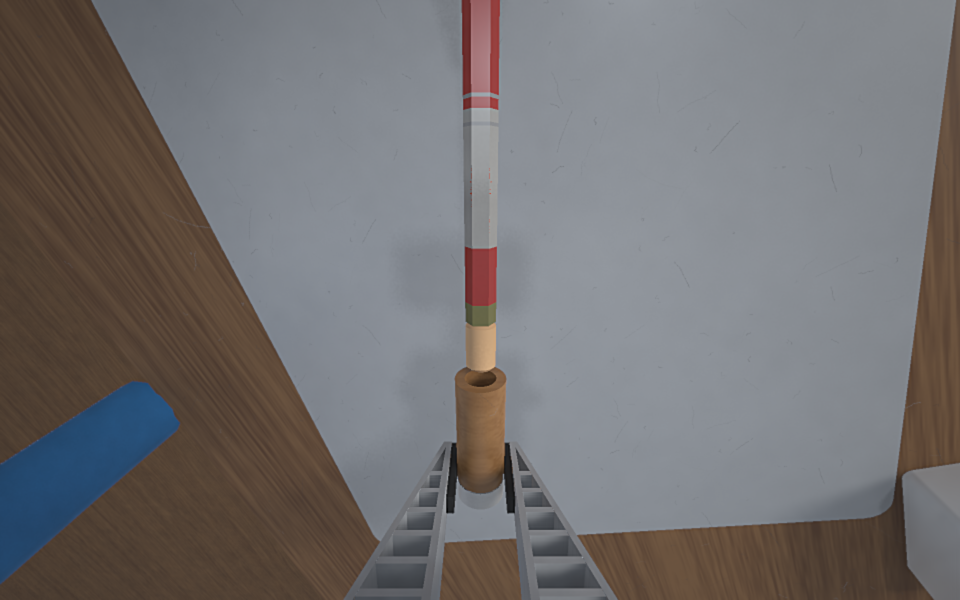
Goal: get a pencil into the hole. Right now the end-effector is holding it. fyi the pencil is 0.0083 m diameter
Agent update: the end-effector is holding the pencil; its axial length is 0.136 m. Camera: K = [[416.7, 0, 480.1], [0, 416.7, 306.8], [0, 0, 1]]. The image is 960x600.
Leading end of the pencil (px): [480, 367]
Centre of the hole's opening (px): [480, 377]
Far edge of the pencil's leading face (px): [480, 362]
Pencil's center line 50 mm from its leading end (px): [480, 181]
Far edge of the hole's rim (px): [480, 369]
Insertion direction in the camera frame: [0.00, 0.92, 0.40]
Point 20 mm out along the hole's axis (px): [480, 311]
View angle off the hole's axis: 57°
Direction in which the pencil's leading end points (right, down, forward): [0.00, 0.95, 0.30]
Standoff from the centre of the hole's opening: 1 mm
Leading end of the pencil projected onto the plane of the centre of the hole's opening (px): [480, 371]
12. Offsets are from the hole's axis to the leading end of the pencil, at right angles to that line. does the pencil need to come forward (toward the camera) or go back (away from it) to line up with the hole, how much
forward, 3 mm
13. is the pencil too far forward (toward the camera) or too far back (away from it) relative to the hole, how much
too far back, 3 mm
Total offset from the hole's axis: 3 mm
